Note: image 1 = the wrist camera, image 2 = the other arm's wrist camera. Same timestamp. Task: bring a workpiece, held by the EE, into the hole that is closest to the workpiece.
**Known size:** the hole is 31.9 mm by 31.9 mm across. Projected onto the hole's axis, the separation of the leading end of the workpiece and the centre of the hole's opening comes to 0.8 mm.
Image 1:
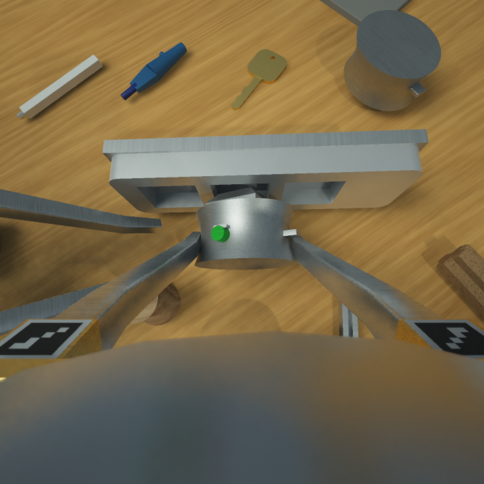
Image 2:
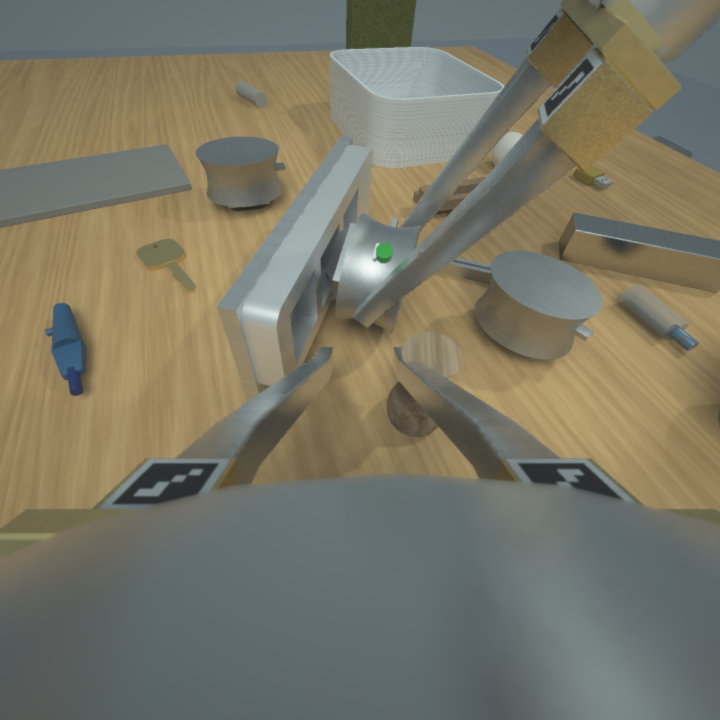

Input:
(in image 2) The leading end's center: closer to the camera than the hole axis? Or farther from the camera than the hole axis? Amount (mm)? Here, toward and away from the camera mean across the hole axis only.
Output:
Farther, 0.5 mm

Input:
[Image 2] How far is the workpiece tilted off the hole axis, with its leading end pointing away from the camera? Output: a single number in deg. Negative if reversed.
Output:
-1

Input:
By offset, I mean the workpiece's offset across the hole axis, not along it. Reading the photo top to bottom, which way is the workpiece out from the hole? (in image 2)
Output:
Toward the top

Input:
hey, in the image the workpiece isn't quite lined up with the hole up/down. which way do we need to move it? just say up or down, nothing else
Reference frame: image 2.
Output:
down

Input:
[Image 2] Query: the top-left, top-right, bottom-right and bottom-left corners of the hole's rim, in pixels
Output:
(339, 222), (338, 272), (322, 308), (320, 258)

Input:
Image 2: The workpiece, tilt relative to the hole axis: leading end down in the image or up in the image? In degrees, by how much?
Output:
Up, 2°

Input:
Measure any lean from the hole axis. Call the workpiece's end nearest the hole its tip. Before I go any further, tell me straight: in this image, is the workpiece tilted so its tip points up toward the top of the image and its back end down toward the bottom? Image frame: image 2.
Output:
Yes

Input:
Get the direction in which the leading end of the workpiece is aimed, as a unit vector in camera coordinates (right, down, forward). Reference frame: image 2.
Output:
[-0.96, -0.26, 0.09]

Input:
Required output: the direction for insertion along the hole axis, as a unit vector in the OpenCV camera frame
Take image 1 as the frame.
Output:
[-0.01, -0.97, 0.25]

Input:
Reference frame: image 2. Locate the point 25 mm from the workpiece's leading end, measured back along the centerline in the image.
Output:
(378, 274)

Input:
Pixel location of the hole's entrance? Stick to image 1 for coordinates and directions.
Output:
(241, 195)

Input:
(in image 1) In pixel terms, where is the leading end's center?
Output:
(243, 196)

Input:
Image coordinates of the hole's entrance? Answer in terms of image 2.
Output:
(330, 266)

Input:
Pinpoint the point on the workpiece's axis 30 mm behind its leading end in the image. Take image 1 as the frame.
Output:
(243, 247)

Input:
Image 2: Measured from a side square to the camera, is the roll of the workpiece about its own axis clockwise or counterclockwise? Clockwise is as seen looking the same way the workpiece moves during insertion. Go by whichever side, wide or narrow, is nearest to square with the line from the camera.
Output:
Clockwise

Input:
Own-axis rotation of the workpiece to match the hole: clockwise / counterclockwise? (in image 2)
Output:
Clockwise

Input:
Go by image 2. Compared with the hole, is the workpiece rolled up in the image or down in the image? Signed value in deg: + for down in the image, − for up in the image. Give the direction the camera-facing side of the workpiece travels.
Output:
27

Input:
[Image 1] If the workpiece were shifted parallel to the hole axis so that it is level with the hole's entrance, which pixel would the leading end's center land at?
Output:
(243, 195)

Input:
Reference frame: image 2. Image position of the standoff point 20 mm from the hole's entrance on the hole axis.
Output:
(367, 273)

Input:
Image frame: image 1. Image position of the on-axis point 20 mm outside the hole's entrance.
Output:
(241, 228)

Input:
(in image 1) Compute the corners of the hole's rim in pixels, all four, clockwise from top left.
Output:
(209, 184), (269, 183), (267, 205), (217, 206)

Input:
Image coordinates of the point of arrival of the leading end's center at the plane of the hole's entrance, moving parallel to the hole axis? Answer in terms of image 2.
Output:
(331, 262)

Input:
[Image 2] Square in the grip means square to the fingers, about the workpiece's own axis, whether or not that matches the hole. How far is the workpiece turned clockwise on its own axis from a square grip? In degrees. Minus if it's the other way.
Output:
-30

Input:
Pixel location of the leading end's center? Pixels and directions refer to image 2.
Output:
(332, 262)
